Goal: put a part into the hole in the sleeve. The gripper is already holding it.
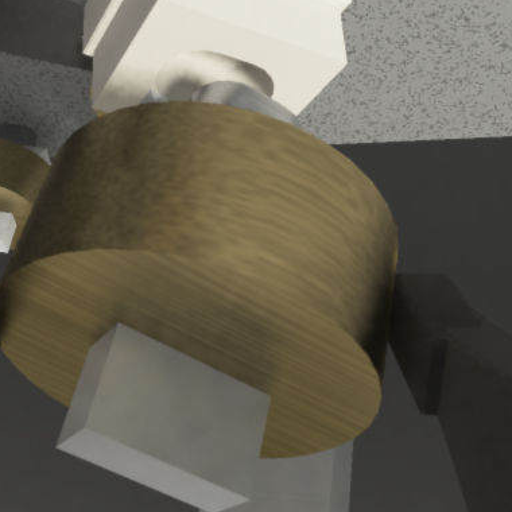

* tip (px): [246, 122]
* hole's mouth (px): [215, 86]
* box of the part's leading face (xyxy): [190, 80, 303, 161]
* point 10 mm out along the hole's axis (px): [218, 135]
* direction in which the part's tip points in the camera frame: [0.22, -0.81, 0.55]
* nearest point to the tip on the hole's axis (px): [217, 133]
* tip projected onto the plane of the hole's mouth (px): [243, 75]

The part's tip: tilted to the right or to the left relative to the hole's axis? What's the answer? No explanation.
right

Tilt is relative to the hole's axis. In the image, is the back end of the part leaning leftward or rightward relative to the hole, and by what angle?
Leftward, 14°

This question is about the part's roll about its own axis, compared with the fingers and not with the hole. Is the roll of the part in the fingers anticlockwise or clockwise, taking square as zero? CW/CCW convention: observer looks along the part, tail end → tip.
clockwise

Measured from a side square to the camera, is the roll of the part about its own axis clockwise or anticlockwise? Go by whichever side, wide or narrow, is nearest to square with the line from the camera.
clockwise

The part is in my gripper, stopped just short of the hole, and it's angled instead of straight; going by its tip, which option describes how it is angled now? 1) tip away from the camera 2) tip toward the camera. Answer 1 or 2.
1

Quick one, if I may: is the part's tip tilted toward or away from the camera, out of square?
Away

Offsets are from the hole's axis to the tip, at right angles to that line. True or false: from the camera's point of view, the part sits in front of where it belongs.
True

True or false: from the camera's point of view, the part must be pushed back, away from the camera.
True
